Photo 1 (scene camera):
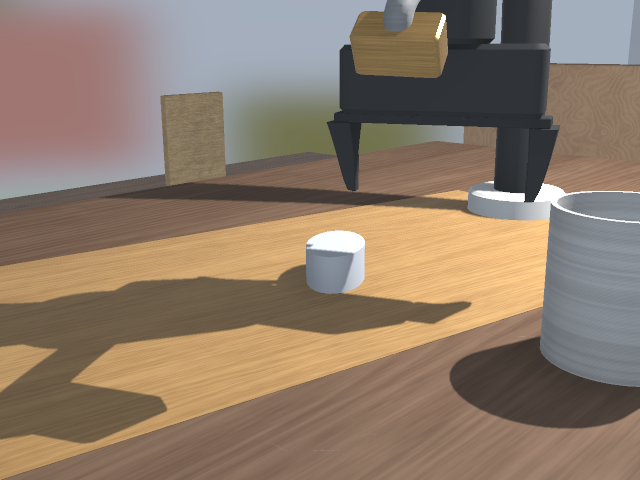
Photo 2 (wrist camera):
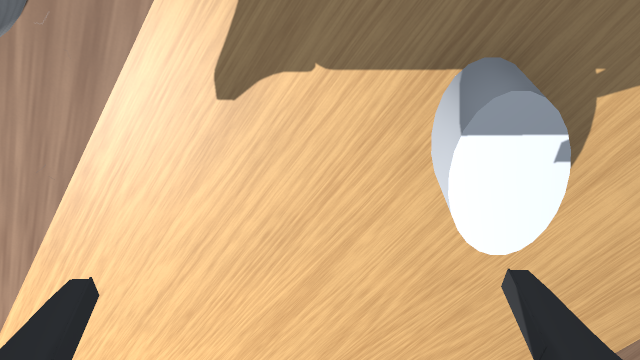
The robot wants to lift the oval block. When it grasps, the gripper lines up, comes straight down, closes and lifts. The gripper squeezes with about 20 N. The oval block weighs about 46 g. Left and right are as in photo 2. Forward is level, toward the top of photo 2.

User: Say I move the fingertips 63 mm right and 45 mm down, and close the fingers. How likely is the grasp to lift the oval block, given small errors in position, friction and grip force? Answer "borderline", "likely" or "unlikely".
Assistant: likely
